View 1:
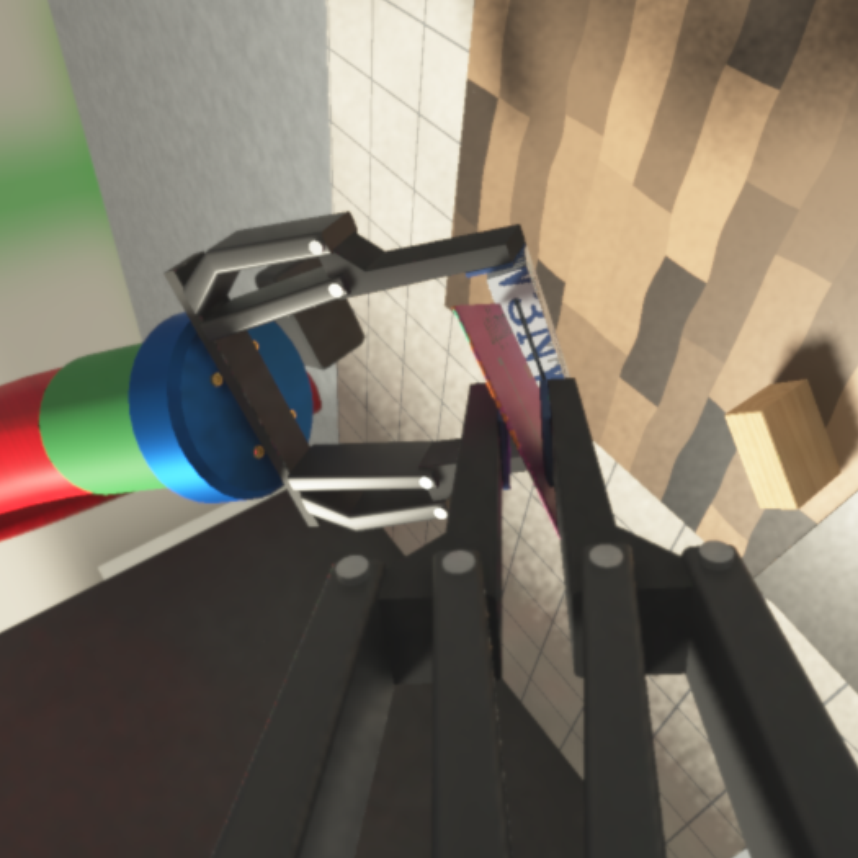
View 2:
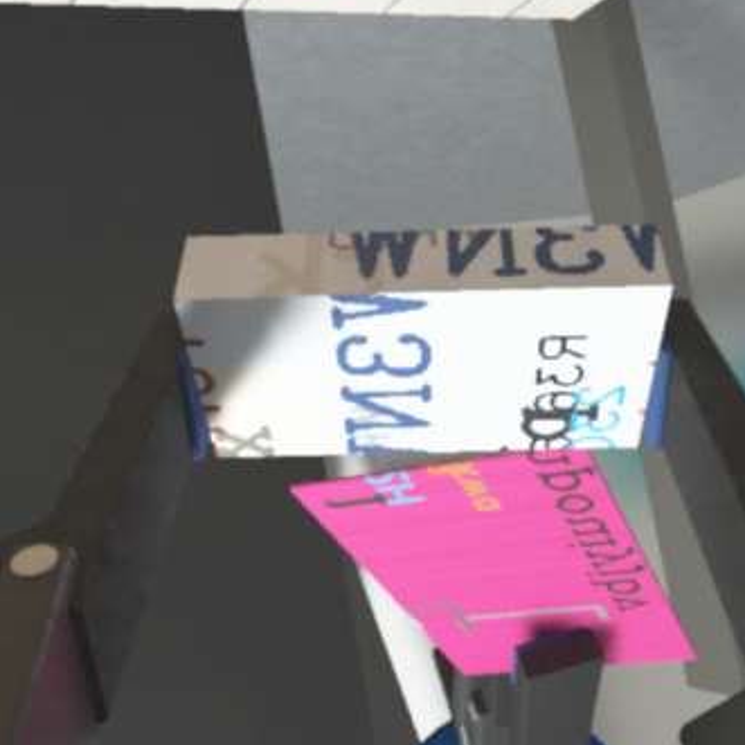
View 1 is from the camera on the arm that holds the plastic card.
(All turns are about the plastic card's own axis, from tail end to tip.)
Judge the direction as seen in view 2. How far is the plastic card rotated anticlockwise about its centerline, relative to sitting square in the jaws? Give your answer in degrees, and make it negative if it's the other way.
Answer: -22

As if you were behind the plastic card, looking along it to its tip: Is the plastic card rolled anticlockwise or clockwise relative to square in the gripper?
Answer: anticlockwise

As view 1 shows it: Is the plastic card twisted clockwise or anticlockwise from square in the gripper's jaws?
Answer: anticlockwise

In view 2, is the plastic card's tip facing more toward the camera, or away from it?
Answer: toward
